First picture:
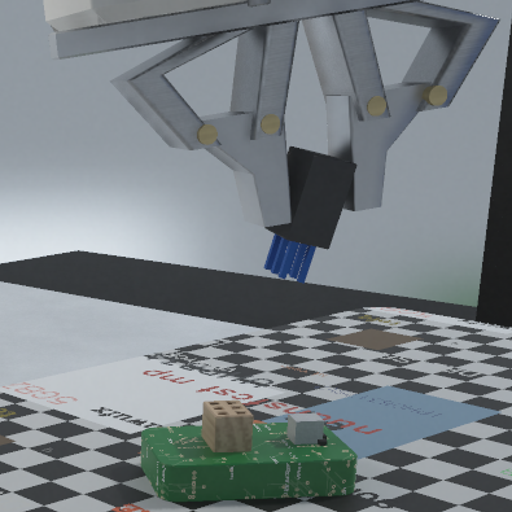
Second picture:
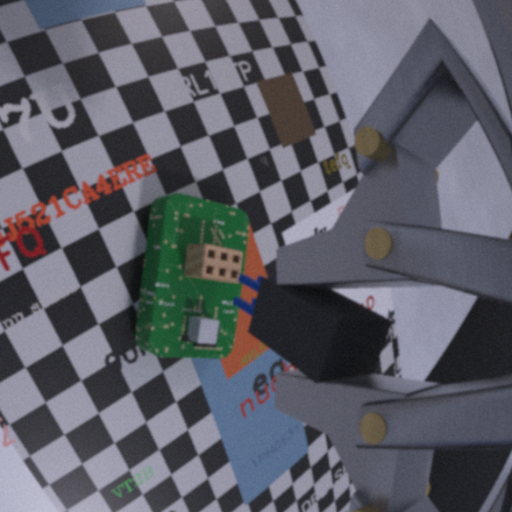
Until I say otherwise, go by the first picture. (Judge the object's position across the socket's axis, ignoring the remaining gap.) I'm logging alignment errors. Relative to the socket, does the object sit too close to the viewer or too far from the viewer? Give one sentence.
It sits too close to the viewer.
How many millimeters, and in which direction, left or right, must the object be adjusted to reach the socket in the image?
12.5 mm, left
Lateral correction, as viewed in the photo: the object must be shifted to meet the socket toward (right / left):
Left
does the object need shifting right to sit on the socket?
no
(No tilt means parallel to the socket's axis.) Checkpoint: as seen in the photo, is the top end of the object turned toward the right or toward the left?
right
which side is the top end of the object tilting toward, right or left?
right
